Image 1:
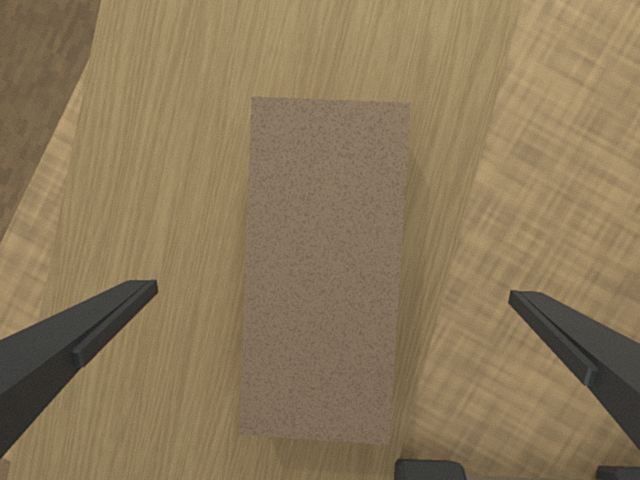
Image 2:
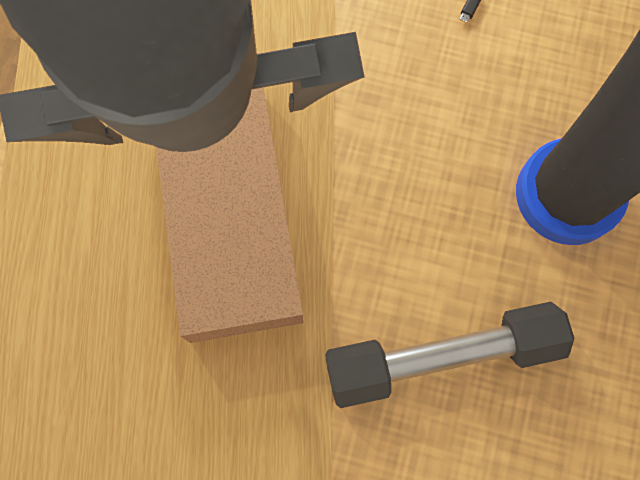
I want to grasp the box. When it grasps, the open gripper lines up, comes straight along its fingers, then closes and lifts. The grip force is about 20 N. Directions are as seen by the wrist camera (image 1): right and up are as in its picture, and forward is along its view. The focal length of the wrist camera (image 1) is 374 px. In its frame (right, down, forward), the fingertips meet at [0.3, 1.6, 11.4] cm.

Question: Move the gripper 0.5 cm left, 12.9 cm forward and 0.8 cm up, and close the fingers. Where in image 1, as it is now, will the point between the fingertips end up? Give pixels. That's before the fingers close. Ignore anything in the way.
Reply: [316, 252]

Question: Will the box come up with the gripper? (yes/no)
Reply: yes
